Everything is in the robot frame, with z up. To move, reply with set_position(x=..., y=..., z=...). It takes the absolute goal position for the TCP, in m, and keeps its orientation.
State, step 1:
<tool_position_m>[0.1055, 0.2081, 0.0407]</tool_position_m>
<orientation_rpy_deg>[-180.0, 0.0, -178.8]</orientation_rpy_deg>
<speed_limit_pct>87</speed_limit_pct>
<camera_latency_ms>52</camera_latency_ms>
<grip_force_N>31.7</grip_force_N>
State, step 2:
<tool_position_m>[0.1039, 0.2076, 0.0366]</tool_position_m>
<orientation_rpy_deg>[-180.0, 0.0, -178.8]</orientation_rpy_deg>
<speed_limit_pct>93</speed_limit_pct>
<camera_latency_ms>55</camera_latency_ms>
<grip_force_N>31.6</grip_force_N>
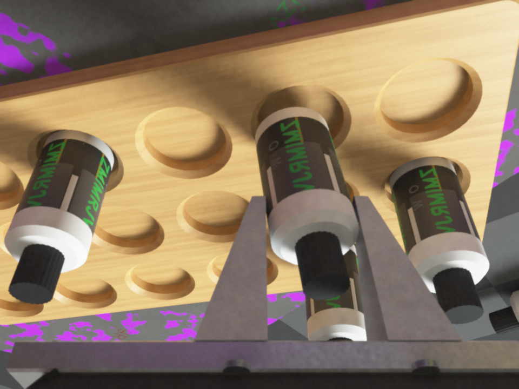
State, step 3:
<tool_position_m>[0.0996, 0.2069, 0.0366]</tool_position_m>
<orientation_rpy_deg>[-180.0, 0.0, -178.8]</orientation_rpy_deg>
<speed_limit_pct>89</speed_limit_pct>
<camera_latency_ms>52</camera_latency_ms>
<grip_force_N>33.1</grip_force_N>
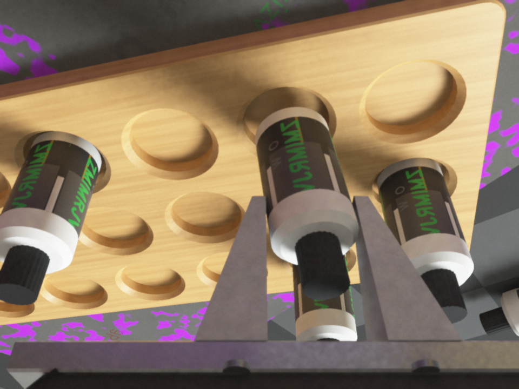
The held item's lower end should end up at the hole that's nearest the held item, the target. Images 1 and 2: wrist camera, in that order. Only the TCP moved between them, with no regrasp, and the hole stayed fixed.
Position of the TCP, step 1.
[0.1055, 0.2081, 0.0407]

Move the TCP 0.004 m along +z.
set_position(x=0.0996, y=0.2069, z=0.0406)
